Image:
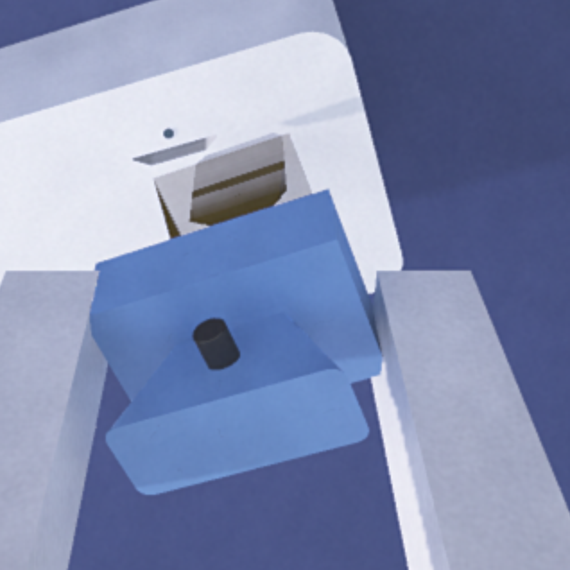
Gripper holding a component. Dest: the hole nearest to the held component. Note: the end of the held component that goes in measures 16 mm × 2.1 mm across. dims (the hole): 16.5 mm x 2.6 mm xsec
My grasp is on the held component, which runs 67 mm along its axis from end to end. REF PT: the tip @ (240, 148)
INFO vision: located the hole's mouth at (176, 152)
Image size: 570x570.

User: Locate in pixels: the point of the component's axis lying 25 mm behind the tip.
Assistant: (239, 224)
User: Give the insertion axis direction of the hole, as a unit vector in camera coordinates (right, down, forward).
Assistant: [0.00, -0.51, 0.86]
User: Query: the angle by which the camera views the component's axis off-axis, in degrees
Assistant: 27
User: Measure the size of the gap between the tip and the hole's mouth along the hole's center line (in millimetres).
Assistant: 6
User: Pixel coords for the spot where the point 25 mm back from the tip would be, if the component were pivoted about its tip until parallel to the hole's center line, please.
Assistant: (241, 224)
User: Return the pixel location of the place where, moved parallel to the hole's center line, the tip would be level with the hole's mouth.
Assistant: (240, 133)
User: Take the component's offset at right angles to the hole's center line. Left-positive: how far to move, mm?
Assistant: 11 mm
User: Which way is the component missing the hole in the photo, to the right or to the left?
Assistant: It's missing it to the right.
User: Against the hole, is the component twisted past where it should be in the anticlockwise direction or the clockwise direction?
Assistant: anticlockwise
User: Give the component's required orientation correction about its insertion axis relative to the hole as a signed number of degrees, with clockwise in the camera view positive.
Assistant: 4°
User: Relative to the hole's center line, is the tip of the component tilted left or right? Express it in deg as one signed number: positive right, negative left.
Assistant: 1
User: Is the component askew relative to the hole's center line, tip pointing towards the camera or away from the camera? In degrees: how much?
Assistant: 0 degrees
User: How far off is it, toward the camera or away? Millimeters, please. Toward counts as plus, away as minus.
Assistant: +5 mm
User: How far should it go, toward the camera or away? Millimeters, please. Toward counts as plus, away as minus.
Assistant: -5 mm
